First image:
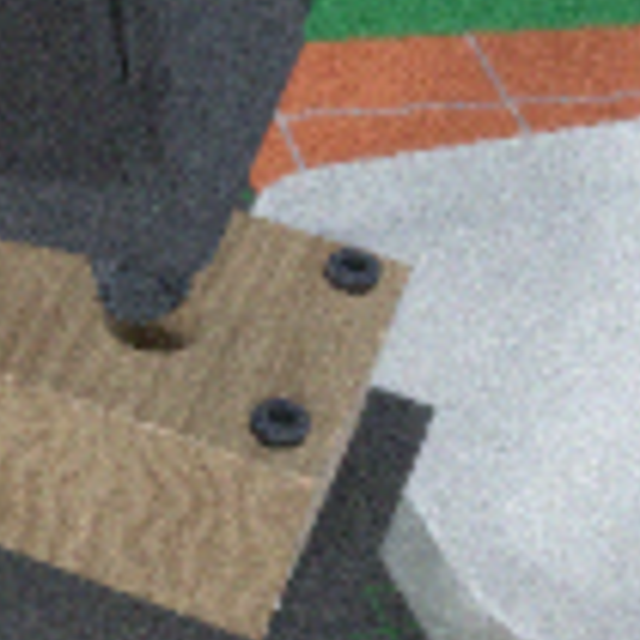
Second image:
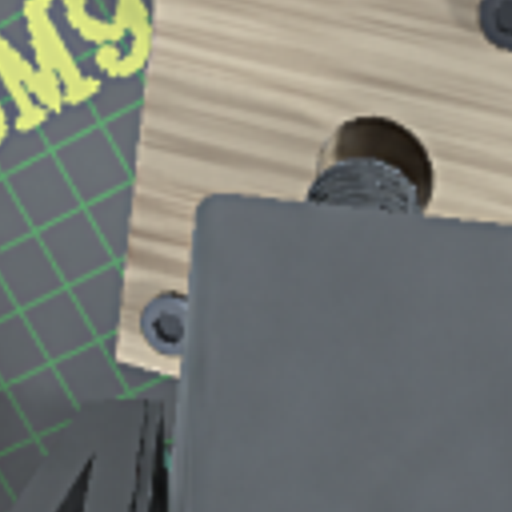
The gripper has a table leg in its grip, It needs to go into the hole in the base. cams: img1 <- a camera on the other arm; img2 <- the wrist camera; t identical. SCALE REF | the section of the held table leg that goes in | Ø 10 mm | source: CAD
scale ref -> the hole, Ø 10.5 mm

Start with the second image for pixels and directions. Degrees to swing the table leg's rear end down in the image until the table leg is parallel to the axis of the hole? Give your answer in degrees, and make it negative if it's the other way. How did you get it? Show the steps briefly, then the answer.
Tip at x=361, y=206
30 mm back along its center line: x=362, y=420
If it were straight, that would be at x=246, y=330
The difference has a component of 88.6 px down in the image
At about 12.79 px/mm, that's 88.6 / 12.79 = 6.9 mm
Its rear end leans asin(6.9 / 30) = 13° that way, so its tip points up in the image
Final answer: -13
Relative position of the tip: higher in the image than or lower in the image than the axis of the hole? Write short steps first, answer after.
Tip at x=361, y=206, hole at x=374, y=176
Gap along the axis ≈ 4.1 mm
Pushed straight in, it lands at x=374, y=192
Its miss has a component of 16.4 px down in the image
Scale that way ≈ 11.31 px/mm
Offset = 16.4 / 11.31 = 1.5 mm
Final answer: lower
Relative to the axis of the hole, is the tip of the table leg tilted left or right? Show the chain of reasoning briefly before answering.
Tip at x=361, y=206
30 mm back along its center line: x=362, y=420
If it were straight, that would be at x=246, y=330
The difference has a component of 107.1 px right
At about 13.12 px/mm, that's 107.1 / 13.12 = 8.2 mm
Its rear end leans asin(8.2 / 30) = 16° that way, so its tip points left
Final answer: left
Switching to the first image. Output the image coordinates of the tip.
x=145, y=284
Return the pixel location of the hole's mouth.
x=153, y=318
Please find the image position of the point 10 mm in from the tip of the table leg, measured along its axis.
x=131, y=221
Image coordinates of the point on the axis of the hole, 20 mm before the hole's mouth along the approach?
x=187, y=155
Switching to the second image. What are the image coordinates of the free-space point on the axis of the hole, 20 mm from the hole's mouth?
x=305, y=249
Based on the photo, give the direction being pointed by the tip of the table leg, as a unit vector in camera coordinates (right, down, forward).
[-0.02, -0.63, 0.78]
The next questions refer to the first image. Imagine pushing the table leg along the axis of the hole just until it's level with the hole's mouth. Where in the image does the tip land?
x=139, y=315
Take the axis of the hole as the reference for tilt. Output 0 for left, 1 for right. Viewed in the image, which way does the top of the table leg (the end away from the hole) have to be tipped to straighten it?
1
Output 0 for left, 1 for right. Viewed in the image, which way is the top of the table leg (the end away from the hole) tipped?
0
